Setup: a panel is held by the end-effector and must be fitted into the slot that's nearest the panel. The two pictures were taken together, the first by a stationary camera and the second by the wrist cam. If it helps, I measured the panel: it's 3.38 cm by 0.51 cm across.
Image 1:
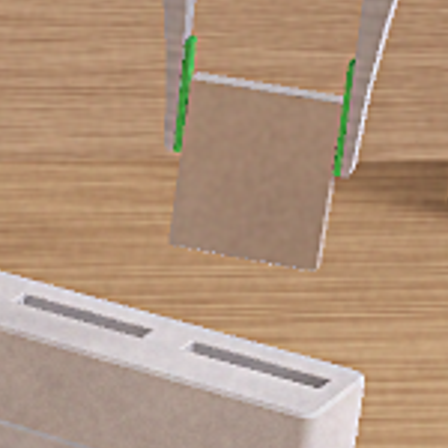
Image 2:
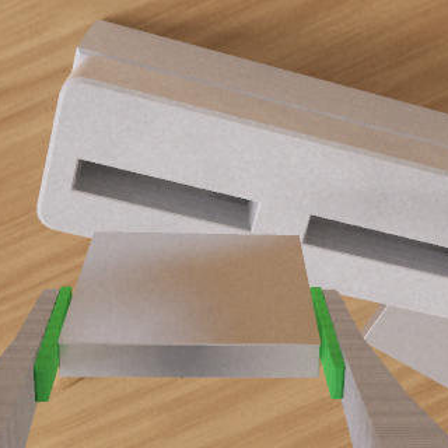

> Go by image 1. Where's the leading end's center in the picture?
(243, 255)
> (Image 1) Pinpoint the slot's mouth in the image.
(255, 363)
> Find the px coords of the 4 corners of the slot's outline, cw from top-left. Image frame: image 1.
(181, 349), (193, 340), (330, 379), (318, 388)
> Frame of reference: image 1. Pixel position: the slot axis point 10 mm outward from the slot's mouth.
(260, 323)
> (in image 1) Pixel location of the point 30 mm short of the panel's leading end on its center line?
(263, 125)
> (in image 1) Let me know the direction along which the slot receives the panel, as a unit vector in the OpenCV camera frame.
[-0.02, 0.85, 0.53]
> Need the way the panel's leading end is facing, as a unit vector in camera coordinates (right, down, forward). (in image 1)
[-0.05, 0.85, 0.52]
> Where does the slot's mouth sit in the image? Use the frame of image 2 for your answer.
(167, 196)
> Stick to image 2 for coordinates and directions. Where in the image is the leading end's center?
(197, 247)
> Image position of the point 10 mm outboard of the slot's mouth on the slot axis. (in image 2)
(165, 213)
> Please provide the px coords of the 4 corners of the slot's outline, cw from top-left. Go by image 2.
(78, 159), (259, 202), (251, 231), (72, 189)
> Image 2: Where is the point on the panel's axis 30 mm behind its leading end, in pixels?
(192, 330)
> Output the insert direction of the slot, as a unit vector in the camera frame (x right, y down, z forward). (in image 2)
[-0.10, -0.37, 0.92]
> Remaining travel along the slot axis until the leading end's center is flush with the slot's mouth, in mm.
25 mm
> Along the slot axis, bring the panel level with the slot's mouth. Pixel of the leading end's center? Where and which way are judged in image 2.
(197, 199)
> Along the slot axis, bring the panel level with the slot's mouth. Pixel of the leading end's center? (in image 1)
(230, 358)
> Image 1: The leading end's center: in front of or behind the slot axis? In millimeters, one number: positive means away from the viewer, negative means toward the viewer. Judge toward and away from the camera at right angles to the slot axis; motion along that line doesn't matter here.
2
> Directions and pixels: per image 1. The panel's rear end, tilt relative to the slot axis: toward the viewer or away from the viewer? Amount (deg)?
Away, 1°
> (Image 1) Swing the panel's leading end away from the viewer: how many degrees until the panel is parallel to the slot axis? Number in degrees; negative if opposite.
1
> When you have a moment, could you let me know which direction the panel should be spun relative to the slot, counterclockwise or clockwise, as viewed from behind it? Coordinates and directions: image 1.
Clockwise
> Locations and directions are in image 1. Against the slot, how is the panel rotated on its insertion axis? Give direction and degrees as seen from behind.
Anticlockwise 13°
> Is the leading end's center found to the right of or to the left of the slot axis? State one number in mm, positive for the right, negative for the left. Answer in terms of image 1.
-6
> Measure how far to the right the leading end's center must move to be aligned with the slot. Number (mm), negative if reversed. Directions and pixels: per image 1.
6
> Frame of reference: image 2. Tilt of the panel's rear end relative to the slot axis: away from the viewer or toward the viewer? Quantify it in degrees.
Away, 1°
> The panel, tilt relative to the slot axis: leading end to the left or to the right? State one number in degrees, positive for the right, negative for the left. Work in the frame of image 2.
1
